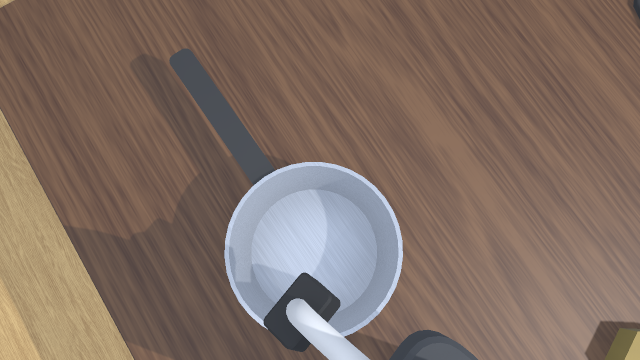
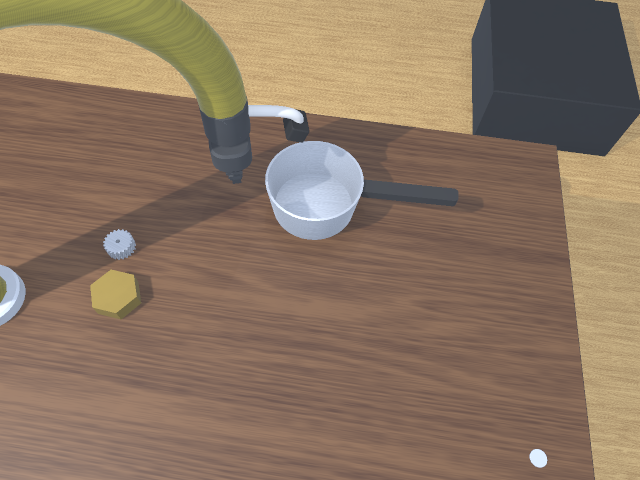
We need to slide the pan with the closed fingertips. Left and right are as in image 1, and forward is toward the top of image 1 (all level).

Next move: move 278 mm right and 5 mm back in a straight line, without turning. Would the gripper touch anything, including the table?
No.
